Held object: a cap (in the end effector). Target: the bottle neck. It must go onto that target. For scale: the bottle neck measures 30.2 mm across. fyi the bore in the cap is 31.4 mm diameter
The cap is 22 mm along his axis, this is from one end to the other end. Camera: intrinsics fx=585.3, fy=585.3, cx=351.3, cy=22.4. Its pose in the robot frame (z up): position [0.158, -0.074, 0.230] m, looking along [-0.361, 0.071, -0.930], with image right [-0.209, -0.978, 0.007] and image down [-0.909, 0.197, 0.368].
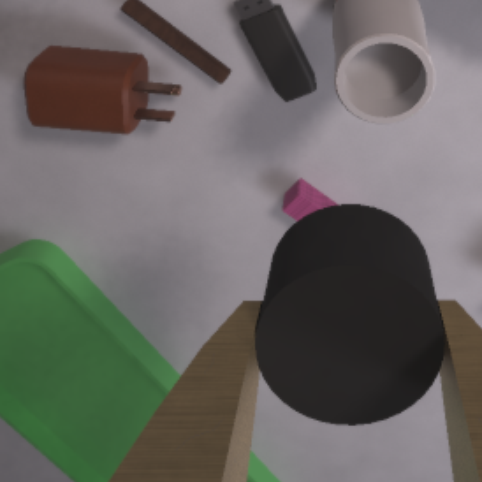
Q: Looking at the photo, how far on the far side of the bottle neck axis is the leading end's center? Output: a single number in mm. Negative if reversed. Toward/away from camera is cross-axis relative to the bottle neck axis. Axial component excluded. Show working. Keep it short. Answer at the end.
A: Leading end at [350, 275], bottle neck at [385, 81]
Gap along the axis ≈ 52.6 mm
Pushed straight on, it lands at [349, 145]
Its miss has a component of 61.7 px further from the camera
Scale that way ≈ 2.87 px/mm
Offset = 61.7 / 2.87 = 21.5 mm
=> 21.5
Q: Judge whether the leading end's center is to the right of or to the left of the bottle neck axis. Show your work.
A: Leading end at [350, 275], bottle neck at [385, 81]
Gap along the axis ≈ 52.6 mm
Pushed straight on, it lands at [349, 145]
Its miss has a component of 39.4 px to the left
Scale that way ≈ 3.29 px/mm
Offset = 39.4 / 3.29 = 12.0 mm
=> Left
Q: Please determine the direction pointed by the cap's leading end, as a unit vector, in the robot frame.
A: [-0.14, 0.02, -0.99]
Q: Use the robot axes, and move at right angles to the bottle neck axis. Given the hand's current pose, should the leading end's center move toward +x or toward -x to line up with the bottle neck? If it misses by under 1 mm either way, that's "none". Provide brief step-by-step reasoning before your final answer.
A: Move to the right ≈ 12.0 mm, along [-0.15, -0.99, 0.00]
Move further from the camera ≈ -21.5 mm, along [-0.99, 0.15, 0.00]
x: 12.0 × -0.15 + -21.5 × -0.99 = 19.5 mm
=> +x
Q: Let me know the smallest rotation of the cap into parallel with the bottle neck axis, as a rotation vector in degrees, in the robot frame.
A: [-1, -8, 0]
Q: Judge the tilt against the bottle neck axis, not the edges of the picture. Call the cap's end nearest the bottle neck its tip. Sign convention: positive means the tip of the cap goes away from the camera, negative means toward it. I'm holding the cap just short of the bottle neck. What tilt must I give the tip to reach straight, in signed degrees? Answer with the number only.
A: -8
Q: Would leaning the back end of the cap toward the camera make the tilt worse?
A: Yes
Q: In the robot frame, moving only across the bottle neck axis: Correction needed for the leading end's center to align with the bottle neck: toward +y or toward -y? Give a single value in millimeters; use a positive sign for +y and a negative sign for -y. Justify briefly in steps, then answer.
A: Move to the right ≈ 12.0 mm, along [-0.15, -0.99, 0.00]
Move further from the camera ≈ -21.5 mm, along [-0.99, 0.15, 0.00]
y: 12.0 × -0.99 + -21.5 × 0.15 = -15.1 mm
=> -15.1
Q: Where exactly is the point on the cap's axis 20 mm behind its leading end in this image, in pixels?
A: [349, 342]
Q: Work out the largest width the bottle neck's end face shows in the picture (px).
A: 98 px
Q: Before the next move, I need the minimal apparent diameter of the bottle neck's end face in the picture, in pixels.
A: 86 px
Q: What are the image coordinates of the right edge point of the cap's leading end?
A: [429, 270]
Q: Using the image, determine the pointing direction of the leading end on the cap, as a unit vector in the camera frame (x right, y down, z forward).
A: [0.00, -0.23, 0.97]
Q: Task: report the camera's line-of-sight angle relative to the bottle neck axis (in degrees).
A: 27°
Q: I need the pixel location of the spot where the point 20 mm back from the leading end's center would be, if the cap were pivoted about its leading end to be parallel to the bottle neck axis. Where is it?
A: [350, 353]
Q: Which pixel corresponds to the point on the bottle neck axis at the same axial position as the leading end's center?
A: [399, 194]
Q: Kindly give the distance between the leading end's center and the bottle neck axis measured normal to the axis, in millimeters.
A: 24.6 mm
